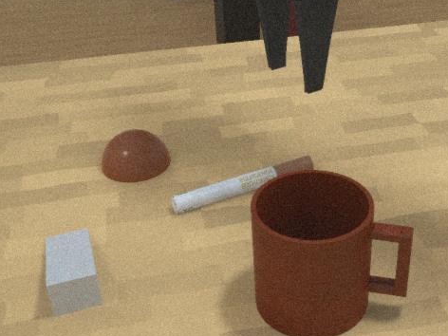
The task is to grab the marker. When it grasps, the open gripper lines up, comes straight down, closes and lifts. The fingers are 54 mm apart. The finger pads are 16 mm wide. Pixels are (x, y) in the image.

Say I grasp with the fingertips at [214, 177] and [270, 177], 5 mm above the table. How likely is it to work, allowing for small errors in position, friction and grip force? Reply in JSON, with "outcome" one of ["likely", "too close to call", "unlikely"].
{"outcome": "unlikely"}
